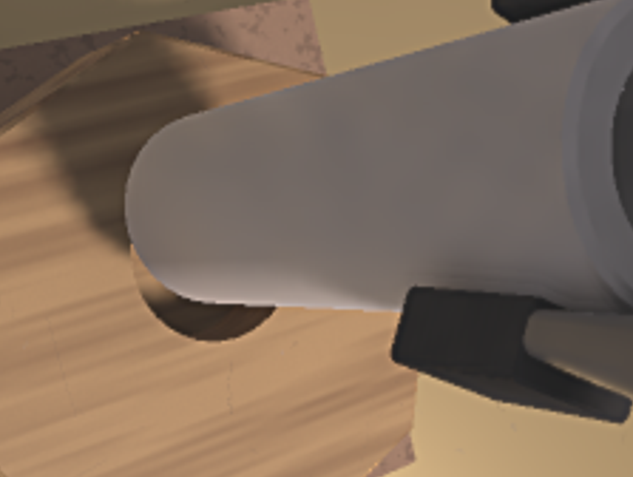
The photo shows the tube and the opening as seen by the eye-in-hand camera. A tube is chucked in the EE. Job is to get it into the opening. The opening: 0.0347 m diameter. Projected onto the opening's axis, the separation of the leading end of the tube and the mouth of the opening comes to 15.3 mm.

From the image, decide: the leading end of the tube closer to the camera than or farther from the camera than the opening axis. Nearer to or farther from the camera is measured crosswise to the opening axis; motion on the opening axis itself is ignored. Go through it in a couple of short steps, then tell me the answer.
Tip at (215, 208), opening at (215, 253)
Gap along the axis ≈ 15.3 mm
Pushed straight in, it lands at (181, 211)
Its miss has a component of 30.9 px closer to the camera
Scale that way ≈ 4.77 px/mm
Offset = 30.9 / 4.77 = 6.5 mm
Answer: Closer
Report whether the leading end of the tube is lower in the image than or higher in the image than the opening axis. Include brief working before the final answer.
Tip at (215, 208), opening at (215, 253)
Gap along the axis ≈ 15.3 mm
Pushed straight in, it lands at (181, 211)
Its miss has a component of 43.6 px up in the image
Scale that way ≈ 5.17 px/mm
Offset = 43.6 / 5.17 = 8.4 mm
Answer: Higher
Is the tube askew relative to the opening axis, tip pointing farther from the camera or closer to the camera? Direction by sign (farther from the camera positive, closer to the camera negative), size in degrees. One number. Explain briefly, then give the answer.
If it were straight, the tube would be seen about 25° from end-on
It's seen about 25° from end-on
Its rear end leans 25 - 25 = 0°
Answer: 0
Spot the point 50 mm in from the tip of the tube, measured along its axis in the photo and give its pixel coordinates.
(360, 191)
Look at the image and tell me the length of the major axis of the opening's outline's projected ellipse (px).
177 px
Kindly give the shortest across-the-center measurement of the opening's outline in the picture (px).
161 px
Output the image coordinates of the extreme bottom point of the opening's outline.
(221, 341)
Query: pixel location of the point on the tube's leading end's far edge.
(297, 204)
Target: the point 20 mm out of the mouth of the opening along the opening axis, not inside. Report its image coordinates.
(262, 252)
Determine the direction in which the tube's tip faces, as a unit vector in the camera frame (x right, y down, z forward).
[-0.54, -0.01, 0.84]
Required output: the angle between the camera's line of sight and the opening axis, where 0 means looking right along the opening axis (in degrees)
25°
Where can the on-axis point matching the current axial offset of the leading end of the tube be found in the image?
(250, 252)
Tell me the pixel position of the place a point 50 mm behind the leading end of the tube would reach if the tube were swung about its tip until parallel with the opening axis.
(360, 193)
